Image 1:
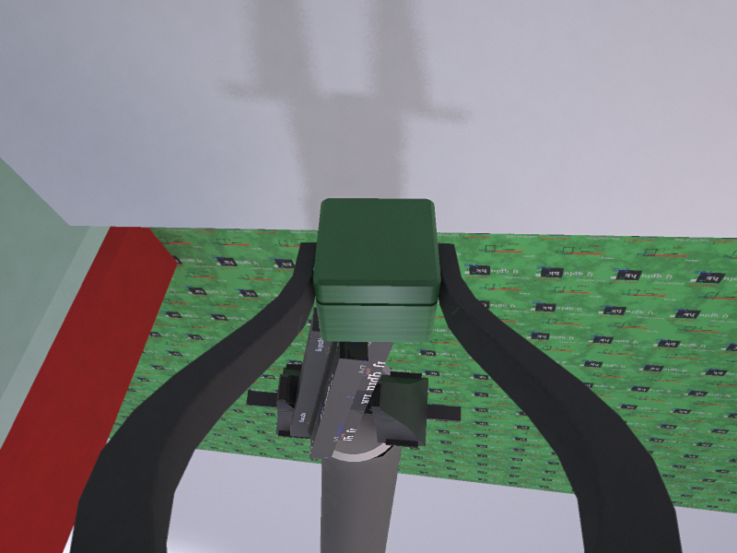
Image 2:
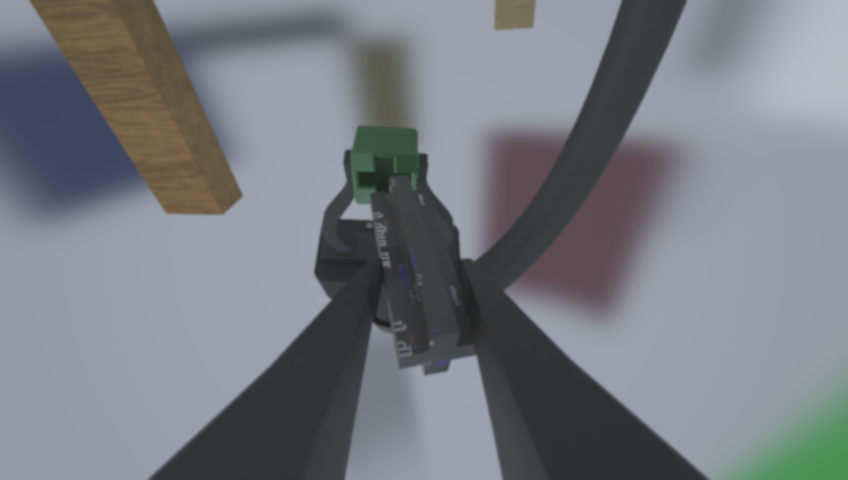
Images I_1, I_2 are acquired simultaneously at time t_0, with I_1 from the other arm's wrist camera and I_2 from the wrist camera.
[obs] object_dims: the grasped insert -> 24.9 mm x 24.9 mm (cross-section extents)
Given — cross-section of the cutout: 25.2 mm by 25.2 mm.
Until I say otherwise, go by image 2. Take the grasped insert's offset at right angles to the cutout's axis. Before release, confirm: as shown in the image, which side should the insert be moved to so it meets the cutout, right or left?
Left
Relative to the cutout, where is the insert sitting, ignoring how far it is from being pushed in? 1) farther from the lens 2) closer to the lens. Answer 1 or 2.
1
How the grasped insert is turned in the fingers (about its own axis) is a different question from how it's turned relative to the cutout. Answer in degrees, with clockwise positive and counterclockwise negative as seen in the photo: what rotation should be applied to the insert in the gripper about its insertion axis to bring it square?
-5°
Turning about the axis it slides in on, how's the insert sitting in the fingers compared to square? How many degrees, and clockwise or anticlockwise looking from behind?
5 degrees clockwise
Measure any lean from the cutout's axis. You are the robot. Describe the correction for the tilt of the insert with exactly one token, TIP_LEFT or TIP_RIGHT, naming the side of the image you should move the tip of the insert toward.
TIP_RIGHT
